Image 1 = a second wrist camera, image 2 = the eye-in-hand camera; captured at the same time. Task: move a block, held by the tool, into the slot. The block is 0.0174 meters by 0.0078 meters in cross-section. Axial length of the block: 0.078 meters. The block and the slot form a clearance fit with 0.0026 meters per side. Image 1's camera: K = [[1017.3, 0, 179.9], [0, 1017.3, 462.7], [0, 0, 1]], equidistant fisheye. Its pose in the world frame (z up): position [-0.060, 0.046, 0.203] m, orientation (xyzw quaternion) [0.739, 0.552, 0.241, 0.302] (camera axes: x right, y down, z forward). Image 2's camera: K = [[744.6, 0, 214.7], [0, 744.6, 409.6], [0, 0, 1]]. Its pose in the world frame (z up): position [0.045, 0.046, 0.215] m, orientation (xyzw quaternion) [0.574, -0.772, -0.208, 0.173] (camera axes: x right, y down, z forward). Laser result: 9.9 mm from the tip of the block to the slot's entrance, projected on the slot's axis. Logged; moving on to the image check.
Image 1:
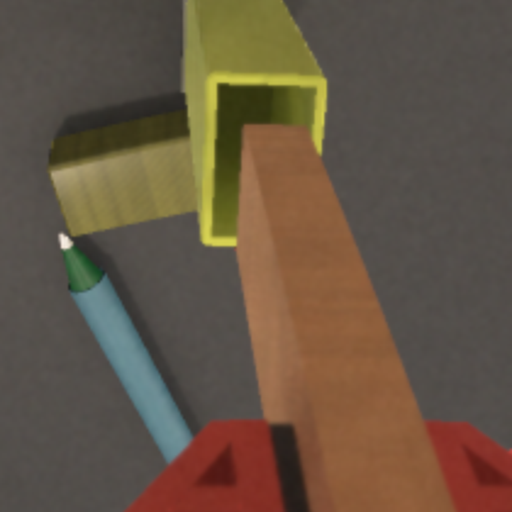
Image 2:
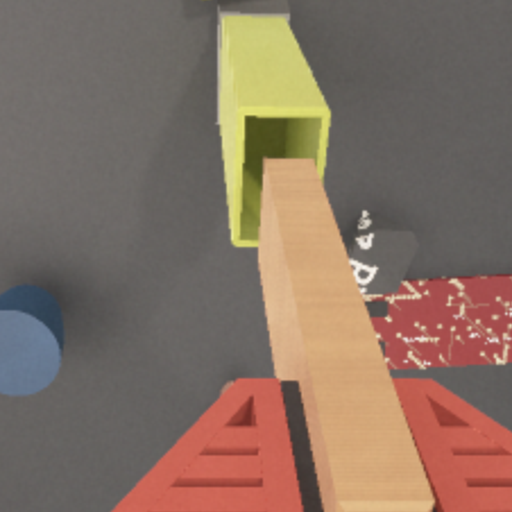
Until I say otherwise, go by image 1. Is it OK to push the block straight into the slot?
Yes. It's lined up and straight, so push it straight in.

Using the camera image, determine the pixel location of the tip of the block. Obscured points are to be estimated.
(270, 187)

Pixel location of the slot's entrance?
(262, 163)

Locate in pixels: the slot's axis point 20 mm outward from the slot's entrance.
(278, 226)

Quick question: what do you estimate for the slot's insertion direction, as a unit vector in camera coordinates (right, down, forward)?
[-0.03, -0.62, 0.78]

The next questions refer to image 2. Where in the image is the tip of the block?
(283, 208)

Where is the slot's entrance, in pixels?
(278, 182)

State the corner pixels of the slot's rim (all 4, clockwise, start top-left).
(245, 115), (322, 117), (308, 241), (239, 240)

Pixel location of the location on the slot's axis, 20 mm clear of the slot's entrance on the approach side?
(290, 230)

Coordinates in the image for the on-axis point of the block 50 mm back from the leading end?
(325, 385)

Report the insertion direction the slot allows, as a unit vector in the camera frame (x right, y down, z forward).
[-0.03, -0.62, 0.78]

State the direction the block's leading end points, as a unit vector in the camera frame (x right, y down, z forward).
[-0.02, -0.62, 0.78]

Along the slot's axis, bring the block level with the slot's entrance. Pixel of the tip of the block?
(278, 185)

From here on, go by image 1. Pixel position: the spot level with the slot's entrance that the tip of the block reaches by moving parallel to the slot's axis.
(262, 159)
